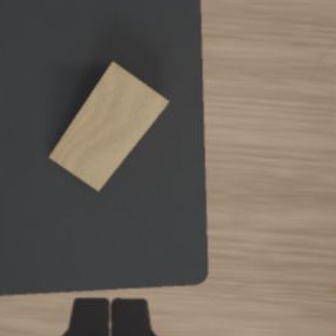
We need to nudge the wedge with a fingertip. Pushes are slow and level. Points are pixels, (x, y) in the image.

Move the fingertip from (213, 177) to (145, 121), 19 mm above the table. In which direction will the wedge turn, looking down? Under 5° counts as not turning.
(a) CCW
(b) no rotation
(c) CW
a
